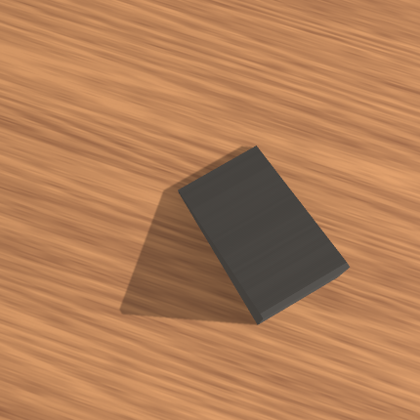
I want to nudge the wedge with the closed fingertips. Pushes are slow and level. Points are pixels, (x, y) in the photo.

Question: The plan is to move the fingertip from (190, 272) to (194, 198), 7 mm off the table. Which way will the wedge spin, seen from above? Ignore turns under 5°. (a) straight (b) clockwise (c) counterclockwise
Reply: b

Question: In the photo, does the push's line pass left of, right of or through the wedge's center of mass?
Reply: Left of it

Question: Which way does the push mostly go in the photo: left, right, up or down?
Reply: up
